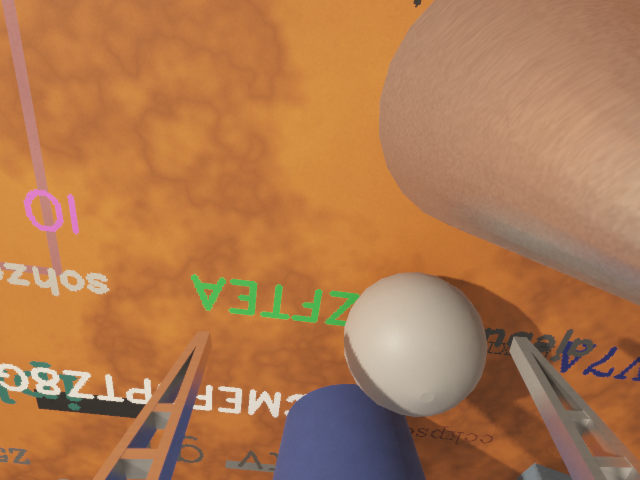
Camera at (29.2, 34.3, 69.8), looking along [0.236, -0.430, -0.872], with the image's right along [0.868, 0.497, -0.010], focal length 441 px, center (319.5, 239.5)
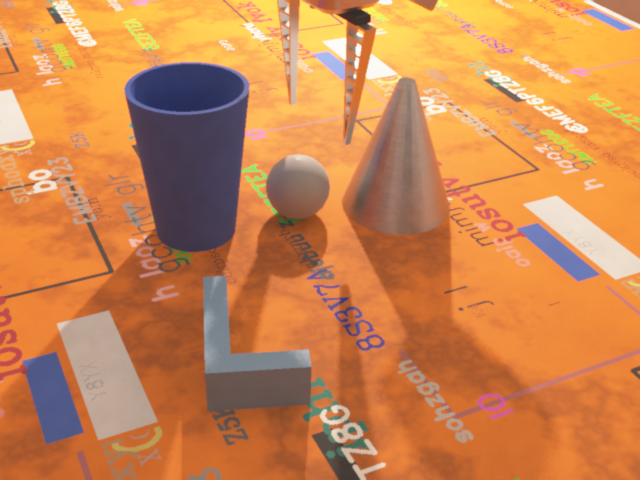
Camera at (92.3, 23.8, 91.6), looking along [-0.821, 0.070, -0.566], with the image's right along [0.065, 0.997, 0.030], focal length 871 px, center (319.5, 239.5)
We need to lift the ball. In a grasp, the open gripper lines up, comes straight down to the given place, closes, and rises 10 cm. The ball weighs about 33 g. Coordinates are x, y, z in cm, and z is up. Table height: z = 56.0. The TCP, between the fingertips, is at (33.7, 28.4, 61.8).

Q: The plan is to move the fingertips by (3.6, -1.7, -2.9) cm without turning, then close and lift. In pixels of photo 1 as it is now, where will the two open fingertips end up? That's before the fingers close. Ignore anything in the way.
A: (311, 354) and (527, 358)

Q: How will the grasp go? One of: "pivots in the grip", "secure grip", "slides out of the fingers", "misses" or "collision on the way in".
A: secure grip
